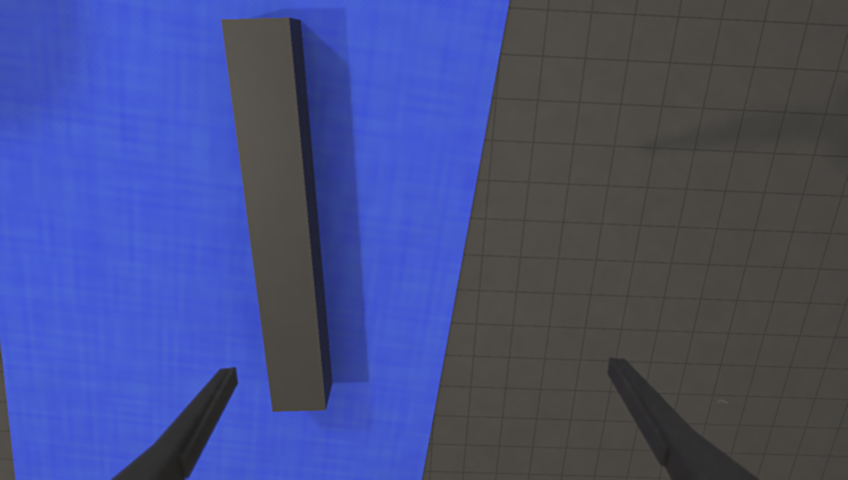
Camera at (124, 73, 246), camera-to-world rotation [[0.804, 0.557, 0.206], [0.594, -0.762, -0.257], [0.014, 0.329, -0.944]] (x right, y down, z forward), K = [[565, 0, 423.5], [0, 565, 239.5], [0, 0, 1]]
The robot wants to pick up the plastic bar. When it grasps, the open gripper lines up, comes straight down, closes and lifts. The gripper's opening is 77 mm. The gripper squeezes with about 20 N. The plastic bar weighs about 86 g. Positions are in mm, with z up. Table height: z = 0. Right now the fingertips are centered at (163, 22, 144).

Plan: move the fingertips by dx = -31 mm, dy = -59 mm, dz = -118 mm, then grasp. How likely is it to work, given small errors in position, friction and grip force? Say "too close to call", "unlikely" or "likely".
unlikely
